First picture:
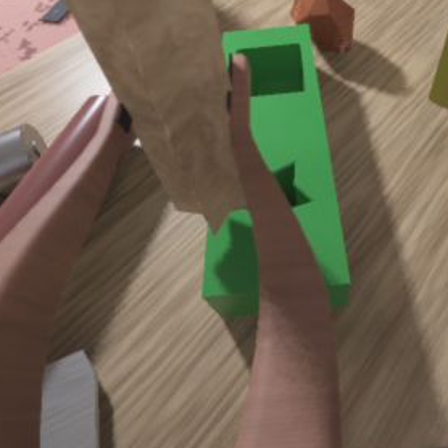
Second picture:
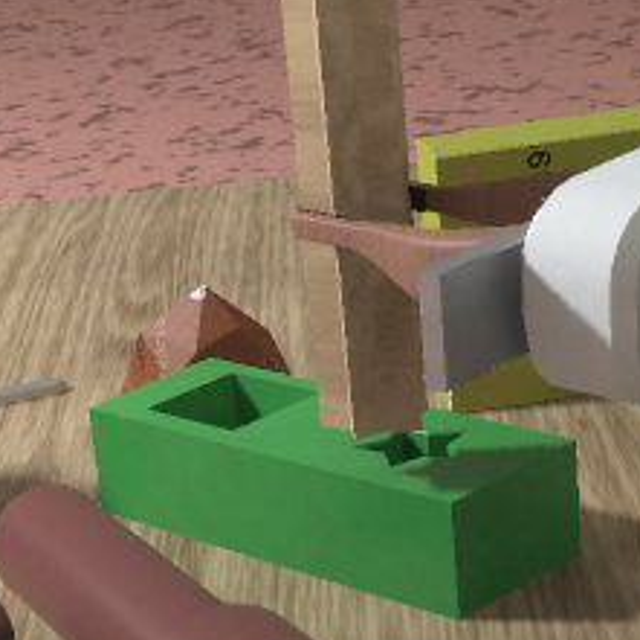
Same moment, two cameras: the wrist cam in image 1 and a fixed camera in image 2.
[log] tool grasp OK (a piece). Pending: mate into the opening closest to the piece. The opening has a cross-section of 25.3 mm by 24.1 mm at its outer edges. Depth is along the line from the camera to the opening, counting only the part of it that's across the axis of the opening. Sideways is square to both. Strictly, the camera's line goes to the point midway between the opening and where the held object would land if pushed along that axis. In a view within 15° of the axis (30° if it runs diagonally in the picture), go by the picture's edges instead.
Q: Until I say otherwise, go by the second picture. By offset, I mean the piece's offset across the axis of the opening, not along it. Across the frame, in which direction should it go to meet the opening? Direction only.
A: right
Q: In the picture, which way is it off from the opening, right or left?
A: left
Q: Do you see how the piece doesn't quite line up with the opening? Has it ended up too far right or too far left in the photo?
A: It's ended up too far left.
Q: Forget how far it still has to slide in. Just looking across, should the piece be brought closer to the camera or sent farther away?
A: farther away
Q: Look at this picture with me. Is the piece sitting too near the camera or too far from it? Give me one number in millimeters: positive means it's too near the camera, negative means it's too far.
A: +16 mm
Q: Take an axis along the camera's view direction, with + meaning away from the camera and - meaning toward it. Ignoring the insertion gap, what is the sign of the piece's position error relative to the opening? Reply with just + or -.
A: -
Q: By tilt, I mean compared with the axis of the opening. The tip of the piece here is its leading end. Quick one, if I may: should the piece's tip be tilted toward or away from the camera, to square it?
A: Away
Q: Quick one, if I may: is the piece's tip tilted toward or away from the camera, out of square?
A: Toward
